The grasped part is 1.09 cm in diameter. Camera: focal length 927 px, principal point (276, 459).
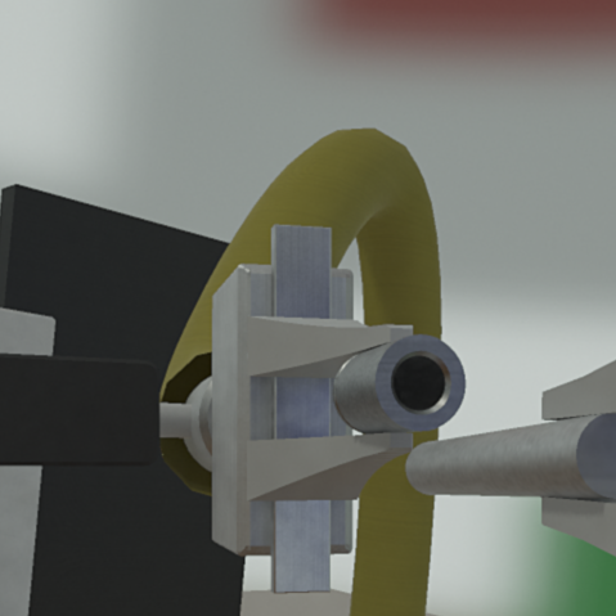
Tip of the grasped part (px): (431, 468)
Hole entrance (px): (421, 382)
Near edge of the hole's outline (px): (395, 385)
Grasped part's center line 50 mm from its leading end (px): (532, 461)
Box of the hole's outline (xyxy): [395, 355, 446, 410]
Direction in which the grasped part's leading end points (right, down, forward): [-0.14, 0.03, 0.99]
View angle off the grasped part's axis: 18°
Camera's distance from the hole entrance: 19.5 cm
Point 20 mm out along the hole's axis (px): (460, 374)
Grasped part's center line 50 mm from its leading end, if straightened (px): (555, 471)
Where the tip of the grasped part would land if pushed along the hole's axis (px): (428, 468)
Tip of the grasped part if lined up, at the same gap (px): (423, 382)

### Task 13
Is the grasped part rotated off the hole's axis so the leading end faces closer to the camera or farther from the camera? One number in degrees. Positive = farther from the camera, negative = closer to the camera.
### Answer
4

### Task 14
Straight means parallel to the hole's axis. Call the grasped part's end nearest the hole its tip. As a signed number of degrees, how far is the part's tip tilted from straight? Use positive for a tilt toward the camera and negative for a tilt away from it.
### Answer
-4°

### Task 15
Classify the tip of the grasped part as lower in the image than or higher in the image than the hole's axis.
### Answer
Lower

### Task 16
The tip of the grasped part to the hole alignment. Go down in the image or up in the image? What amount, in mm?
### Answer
Up, 18 mm

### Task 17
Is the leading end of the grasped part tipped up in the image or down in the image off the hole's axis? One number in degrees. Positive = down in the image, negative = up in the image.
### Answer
2

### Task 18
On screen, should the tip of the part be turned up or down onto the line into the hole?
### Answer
up
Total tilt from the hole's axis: 5°
